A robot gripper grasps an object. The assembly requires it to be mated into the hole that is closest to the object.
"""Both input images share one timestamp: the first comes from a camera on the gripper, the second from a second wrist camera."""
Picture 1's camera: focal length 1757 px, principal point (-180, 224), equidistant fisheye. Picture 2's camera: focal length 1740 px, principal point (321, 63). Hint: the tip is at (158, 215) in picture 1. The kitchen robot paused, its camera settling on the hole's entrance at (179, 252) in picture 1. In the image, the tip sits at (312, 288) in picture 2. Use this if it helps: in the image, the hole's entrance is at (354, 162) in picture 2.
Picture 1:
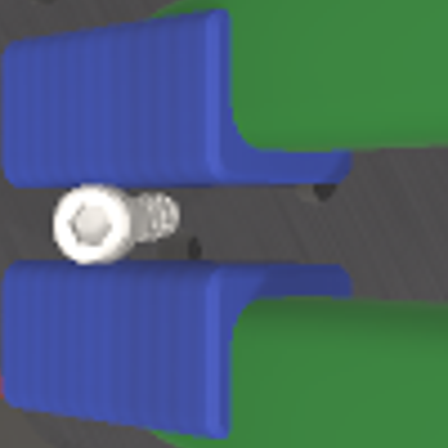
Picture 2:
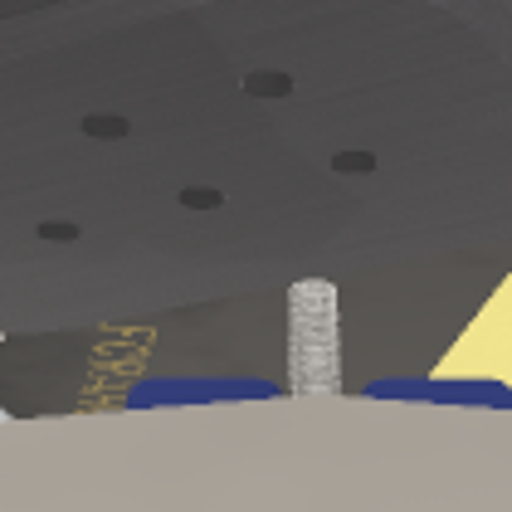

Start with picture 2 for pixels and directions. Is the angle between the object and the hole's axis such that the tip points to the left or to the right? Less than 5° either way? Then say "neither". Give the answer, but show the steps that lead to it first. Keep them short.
Tip at (312, 288)
10 mm back along its center line: (318, 449)
If it were straight, that would be at (312, 449)
The difference has a component of 5.9 px to the right
At about 17.31 px/mm, that's 5.9 / 17.31 = 0.3 mm
Its back end leans asin(0.3 / 10) = 2° that way, so its tip points to the left
Answer: neither
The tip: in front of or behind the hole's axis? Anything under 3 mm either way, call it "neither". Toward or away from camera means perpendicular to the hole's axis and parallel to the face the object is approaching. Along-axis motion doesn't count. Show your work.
Picture 2: tip at (312, 288), hole at (354, 162)
Picture 1: tip at (158, 215), hole at (179, 252)
Let g be the gap along the axis, d the offset away from picture 2's camera, and s the offset to the right in picture 2
s ≈ -2.6 mm
In picture 2 it looks 7.6 mm out along the axis: 0.89 g + 0.45 d + 0.01 s = 7.6
In picture 1 it looks 1.2 mm out along the axis: 0.21 g + 0.98 d + 0.07 s = 1.2
Solving: g = 8.8 mm, d = -0.5 mm
Answer: neither
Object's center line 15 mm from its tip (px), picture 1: (105, 223)
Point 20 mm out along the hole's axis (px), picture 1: (112, 256)
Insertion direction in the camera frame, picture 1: [0.40, 0.00, 0.92]
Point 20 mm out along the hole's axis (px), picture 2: (357, 472)
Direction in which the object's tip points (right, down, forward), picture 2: [-0.03, -0.86, 0.51]
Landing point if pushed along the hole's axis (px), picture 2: (313, 159)
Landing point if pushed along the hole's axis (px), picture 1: (184, 216)
